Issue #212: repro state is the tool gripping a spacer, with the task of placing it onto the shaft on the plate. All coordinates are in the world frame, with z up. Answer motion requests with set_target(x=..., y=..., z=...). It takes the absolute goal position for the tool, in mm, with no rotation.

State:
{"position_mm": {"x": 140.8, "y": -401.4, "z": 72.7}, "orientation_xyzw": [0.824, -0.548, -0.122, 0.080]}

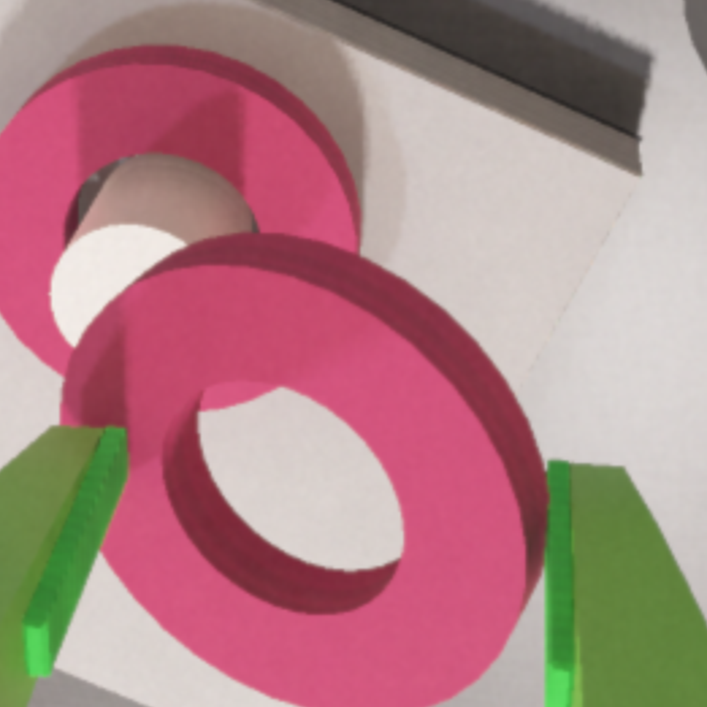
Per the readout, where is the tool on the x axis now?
140.8 mm
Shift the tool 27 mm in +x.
set_target(x=167.8, y=-401.4, z=72.7)
